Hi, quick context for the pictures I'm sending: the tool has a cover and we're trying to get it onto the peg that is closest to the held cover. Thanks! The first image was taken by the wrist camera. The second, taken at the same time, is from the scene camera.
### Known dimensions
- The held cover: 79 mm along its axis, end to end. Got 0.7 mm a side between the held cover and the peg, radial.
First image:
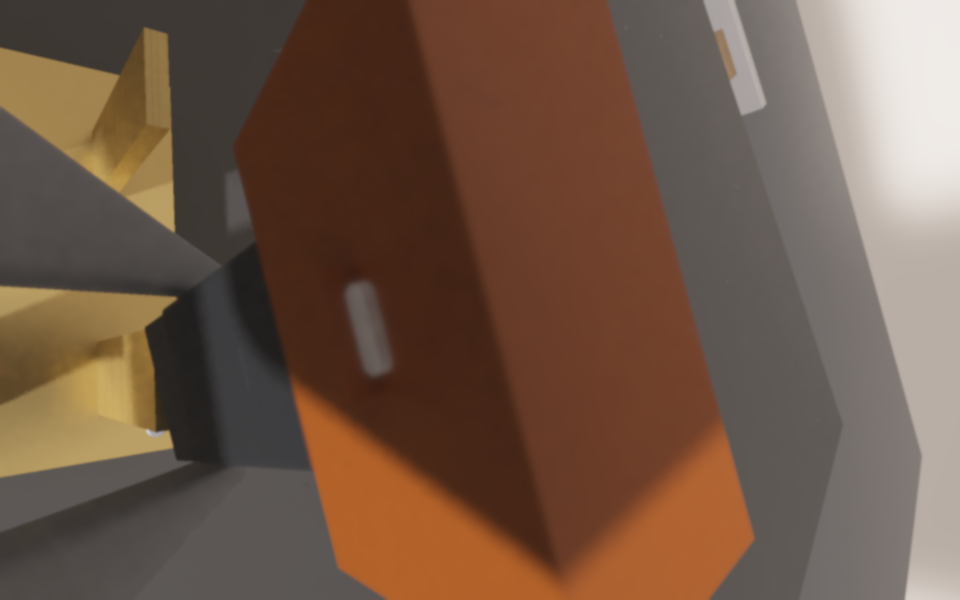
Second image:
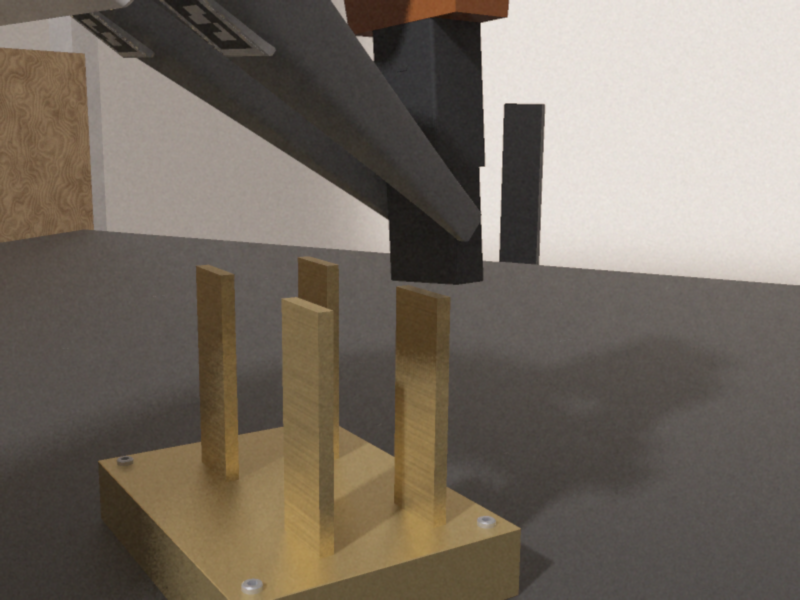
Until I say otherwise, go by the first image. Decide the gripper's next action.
Tilt the cover's back end 6° down in the image, pivoting on its leading end. Turn it 9° clockwise, as seen from its back end. Move the cover 2.7 mm left and 1.2 mm up in the image. Then slide it straight on.
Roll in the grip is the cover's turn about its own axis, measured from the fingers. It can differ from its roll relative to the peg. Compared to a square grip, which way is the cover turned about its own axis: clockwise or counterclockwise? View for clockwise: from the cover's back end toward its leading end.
Counterclockwise
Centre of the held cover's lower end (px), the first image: x=189, y=386
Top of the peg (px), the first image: x=166, y=378
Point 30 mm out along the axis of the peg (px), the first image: x=233, y=379
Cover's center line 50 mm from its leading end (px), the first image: x=343, y=341
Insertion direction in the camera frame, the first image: [-0.68, 0.10, 0.73]
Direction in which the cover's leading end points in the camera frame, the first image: [-0.67, 0.20, 0.72]
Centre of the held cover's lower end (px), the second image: x=436, y=281
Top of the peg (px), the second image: x=422, y=291
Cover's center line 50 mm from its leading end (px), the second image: x=426, y=48
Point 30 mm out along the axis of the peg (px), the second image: x=424, y=153
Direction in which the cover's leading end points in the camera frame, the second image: [0.05, 0.99, 0.12]
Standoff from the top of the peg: 2.3 mm
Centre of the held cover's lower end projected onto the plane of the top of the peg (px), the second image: x=436, y=291
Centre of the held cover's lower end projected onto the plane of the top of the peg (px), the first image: x=184, y=386
